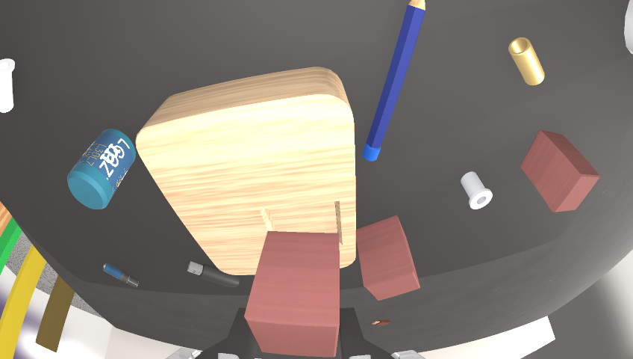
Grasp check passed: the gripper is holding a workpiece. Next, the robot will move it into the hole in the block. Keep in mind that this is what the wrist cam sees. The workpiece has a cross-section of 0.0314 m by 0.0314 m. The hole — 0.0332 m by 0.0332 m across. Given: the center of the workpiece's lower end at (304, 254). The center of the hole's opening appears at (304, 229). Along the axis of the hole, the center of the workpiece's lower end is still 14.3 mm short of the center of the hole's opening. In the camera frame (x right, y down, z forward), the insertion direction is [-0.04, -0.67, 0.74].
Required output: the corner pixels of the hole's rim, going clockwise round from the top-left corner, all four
(264, 211), (335, 204), (338, 243), (279, 249)
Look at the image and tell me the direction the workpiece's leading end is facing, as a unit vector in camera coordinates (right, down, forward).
[0.06, -0.52, 0.85]
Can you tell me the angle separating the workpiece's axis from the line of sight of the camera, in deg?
48.3
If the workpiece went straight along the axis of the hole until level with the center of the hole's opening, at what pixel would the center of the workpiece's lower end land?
(304, 230)
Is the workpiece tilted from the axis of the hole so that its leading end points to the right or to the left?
right
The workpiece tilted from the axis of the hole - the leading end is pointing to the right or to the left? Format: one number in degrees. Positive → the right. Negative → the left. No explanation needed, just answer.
6.0
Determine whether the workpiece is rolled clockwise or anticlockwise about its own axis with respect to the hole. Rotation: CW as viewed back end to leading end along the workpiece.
clockwise
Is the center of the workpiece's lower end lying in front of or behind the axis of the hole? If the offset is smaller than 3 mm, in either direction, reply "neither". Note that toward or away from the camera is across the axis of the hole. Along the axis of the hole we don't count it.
neither
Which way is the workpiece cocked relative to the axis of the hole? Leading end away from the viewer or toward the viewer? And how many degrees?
11.0° away
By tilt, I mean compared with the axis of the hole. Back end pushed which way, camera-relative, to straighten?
Away from the camera.
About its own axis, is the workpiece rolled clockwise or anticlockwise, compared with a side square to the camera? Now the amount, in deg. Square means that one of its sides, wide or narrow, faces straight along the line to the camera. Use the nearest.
7.2° anticlockwise
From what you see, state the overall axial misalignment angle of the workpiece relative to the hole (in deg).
12.5
